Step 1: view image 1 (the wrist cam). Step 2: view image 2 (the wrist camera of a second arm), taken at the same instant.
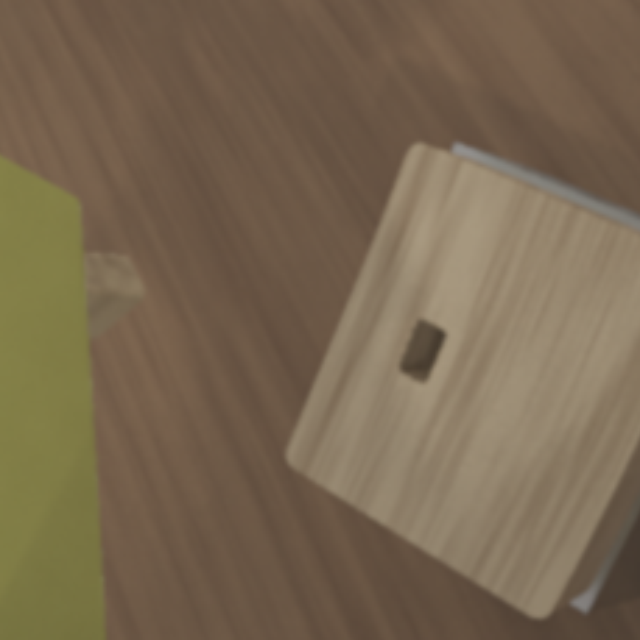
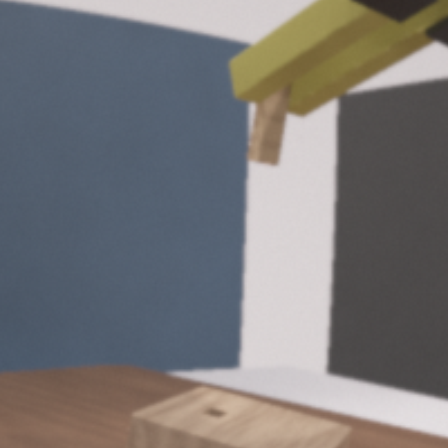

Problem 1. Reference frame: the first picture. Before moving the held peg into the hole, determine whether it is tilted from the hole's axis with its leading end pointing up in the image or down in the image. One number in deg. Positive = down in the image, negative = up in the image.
0.0

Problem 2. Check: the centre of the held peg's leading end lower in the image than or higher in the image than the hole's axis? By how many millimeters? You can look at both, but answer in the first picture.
higher, 7 mm

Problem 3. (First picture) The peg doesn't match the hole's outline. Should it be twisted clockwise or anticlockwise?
anticlockwise

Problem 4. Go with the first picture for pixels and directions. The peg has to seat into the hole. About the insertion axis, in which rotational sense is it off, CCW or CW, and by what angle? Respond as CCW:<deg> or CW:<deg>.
CW:32.0

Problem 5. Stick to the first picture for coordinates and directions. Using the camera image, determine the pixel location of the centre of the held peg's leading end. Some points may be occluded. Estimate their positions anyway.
(111, 297)

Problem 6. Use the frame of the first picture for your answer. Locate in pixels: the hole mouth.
(422, 351)

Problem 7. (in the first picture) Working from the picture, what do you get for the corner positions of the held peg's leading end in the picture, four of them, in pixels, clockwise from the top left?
(78, 300), (127, 257), (145, 294), (95, 337)

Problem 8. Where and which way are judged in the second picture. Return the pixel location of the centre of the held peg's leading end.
(262, 163)

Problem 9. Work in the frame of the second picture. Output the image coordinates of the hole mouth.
(215, 412)

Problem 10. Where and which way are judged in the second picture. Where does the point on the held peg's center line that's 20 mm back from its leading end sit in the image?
(272, 104)

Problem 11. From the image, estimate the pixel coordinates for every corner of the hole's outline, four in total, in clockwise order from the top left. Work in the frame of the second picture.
(201, 412), (211, 407), (229, 412), (218, 417)

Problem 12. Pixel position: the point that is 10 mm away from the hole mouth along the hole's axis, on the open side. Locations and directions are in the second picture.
(221, 383)

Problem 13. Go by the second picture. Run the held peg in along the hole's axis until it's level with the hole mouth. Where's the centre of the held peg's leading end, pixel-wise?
(214, 407)

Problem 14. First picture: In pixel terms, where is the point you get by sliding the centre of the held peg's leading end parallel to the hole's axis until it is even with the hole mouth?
(424, 311)
